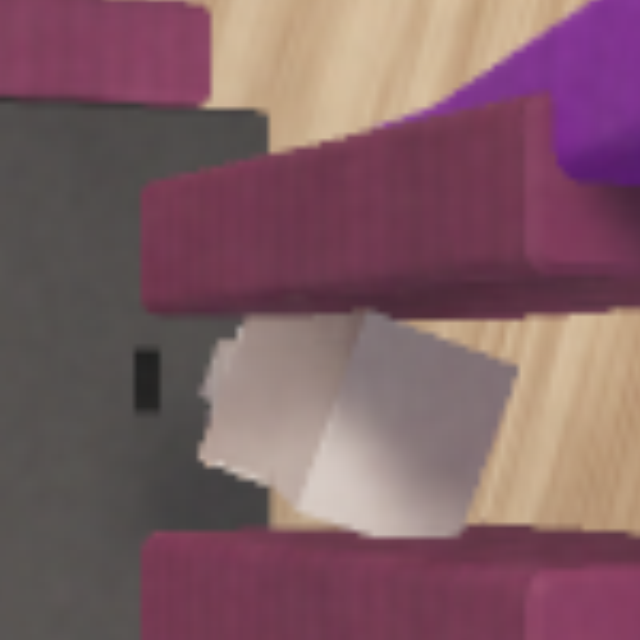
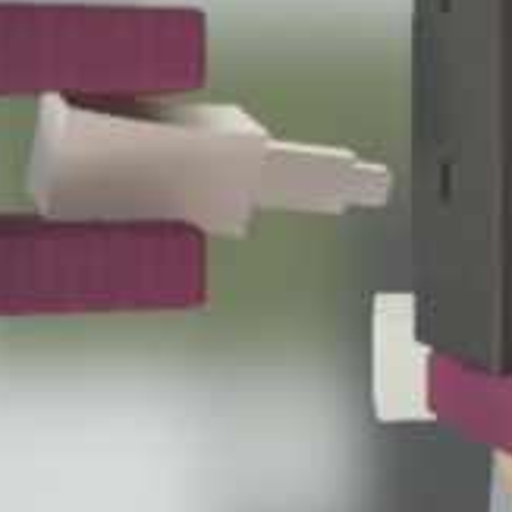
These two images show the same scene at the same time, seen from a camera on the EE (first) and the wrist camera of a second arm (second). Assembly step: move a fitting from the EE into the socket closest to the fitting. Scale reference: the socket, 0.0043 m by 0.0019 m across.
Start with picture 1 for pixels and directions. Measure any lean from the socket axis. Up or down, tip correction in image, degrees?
Down 6.0°
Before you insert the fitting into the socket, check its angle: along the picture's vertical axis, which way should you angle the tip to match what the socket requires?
Down
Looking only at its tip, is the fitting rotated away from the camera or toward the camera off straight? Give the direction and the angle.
Away from the camera, 10.2°
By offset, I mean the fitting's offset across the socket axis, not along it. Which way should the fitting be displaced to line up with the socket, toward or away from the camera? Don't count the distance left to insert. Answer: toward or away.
toward
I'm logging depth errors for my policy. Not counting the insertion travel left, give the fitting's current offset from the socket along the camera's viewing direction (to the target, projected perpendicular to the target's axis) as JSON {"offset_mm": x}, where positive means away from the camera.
{"offset_mm": 2.6}
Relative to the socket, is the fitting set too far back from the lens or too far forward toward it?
Too far back from the lens, 2.6 mm.
